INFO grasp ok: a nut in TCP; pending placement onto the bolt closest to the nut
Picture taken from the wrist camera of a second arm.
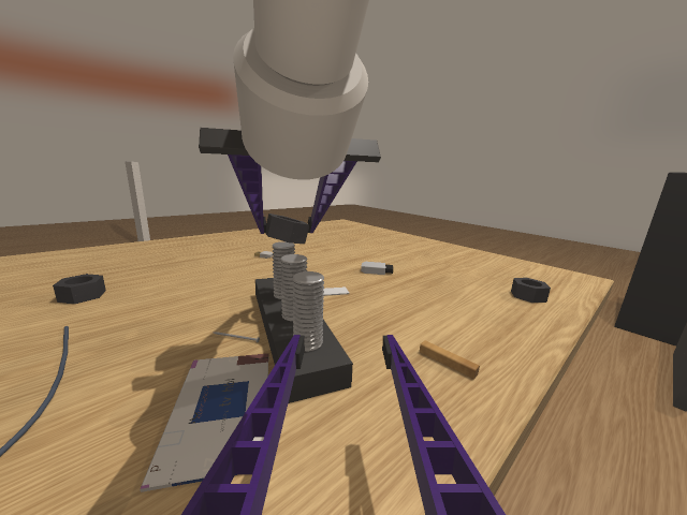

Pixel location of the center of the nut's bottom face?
(284, 238)

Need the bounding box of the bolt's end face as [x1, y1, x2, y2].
[272, 241, 294, 247]

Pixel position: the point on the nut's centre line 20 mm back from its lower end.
(289, 219)

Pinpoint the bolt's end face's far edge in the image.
(283, 241)

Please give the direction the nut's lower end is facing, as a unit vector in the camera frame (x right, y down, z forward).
[-0.27, 0.95, 0.16]

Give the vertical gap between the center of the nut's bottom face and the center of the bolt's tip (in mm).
6.3 mm

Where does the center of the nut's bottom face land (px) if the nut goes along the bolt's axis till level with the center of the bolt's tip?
(284, 244)

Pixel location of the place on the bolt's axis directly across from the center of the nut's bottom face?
(283, 238)
